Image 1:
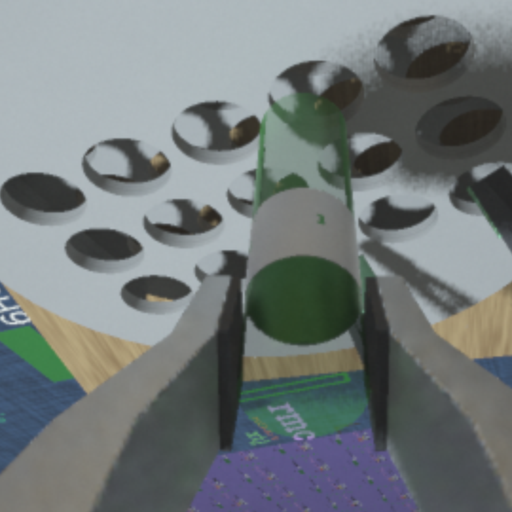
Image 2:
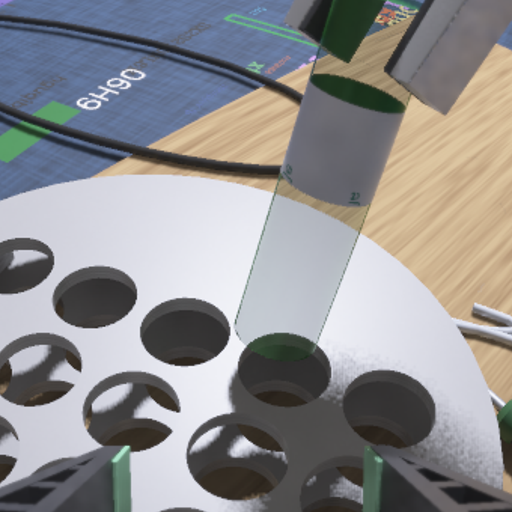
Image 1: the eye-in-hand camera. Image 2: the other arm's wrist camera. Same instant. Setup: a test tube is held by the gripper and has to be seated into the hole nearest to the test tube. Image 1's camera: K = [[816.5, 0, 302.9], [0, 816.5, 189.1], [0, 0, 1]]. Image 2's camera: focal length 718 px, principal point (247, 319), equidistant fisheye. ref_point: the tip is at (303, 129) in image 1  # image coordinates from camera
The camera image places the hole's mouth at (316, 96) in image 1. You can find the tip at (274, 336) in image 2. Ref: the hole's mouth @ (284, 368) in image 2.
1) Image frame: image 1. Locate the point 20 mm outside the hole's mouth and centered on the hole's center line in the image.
(320, 151)

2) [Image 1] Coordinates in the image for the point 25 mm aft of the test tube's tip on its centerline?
(303, 180)

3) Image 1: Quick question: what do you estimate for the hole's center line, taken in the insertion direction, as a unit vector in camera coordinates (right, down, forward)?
[-0.04, -0.77, 0.64]

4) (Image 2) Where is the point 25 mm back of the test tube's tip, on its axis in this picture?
(301, 258)

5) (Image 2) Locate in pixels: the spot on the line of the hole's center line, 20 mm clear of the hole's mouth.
(291, 320)

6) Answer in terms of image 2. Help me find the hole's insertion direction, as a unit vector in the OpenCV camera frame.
[-0.04, 0.67, 0.74]

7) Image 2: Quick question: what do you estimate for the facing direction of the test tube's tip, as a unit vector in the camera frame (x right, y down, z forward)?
[-0.25, 0.79, 0.56]

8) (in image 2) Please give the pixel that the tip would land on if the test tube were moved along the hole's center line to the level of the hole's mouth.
(271, 361)

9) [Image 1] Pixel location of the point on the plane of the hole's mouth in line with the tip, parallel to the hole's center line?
(301, 100)

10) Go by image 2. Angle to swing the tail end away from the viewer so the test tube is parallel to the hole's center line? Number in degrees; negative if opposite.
-14.2

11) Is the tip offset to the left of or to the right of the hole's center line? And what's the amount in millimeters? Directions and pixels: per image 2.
3.8 mm left

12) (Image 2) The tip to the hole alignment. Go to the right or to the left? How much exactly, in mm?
3.8 mm right

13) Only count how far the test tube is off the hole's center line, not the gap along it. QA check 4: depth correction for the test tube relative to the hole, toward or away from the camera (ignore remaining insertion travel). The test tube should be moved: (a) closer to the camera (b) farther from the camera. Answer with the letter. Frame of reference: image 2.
a

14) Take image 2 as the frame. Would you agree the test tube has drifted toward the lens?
No

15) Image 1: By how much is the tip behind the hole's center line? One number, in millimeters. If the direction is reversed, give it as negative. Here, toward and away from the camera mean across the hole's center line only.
1.2
